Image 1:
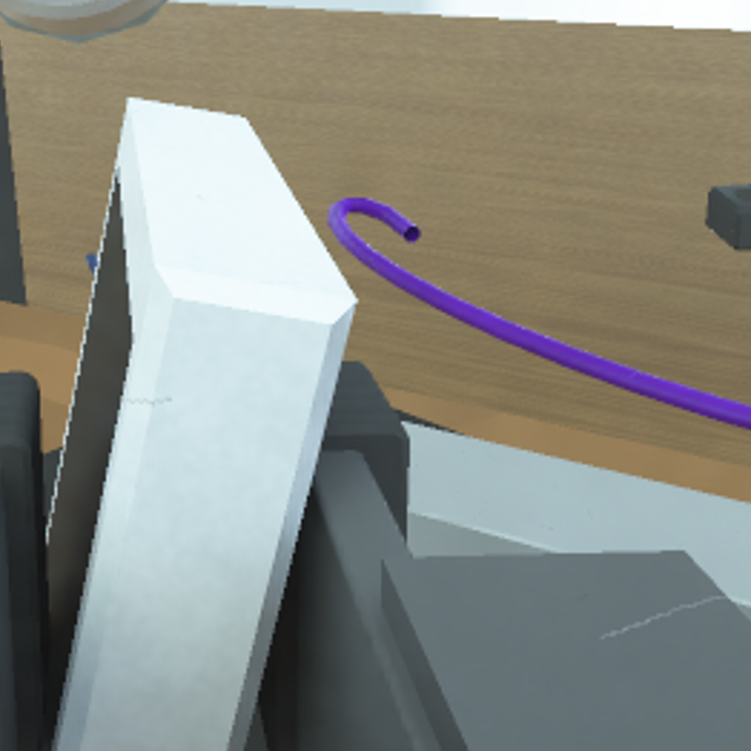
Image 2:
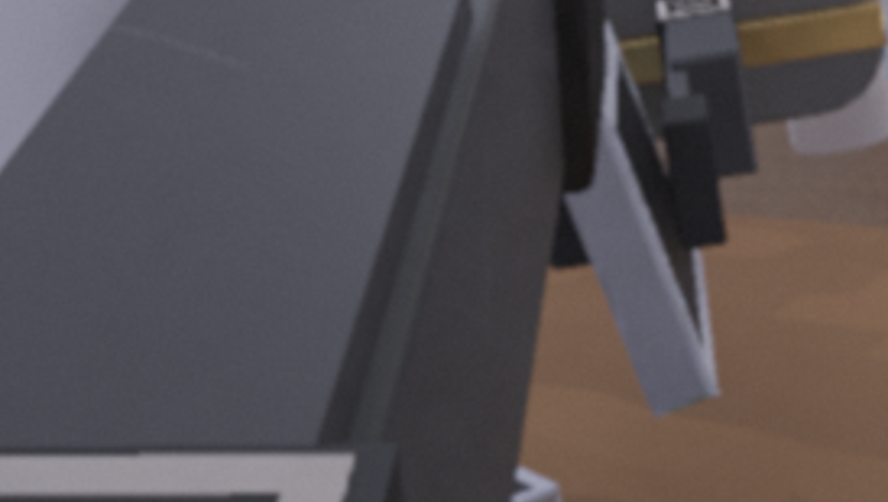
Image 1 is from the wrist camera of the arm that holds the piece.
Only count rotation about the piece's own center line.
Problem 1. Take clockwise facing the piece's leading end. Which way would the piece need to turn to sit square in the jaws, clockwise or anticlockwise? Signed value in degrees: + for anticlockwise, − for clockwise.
-12

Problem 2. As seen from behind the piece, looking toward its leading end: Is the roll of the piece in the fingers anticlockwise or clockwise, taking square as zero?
clockwise

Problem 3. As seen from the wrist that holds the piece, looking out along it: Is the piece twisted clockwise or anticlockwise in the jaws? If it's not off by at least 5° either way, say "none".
clockwise

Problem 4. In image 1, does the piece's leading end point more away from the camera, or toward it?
away
